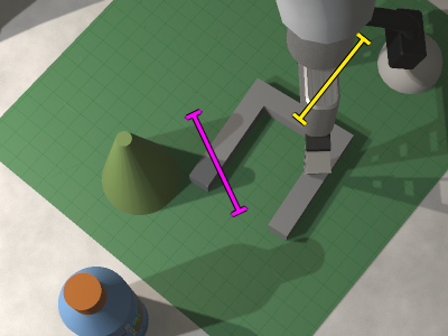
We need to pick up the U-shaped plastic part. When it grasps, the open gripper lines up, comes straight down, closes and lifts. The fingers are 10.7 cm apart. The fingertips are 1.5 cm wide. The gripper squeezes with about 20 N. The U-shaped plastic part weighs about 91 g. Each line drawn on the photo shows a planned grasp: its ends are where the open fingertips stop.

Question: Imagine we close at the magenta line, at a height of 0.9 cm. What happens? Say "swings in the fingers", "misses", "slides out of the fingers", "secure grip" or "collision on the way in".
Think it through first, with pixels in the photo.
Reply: Open fingertips: (193, 114) and (239, 211)
Way in: clear.
The fingers overlap it by 0.7 cm from their tips.
Width at the pads: 3.3 cm
Once gripped, the pads press on it head-on.
Weight: about 91 g
Center of mass: (277, 149), 6.1 cm horizontally from the middle of where it's gripped
The pads can hold that.
Answer: secure grip
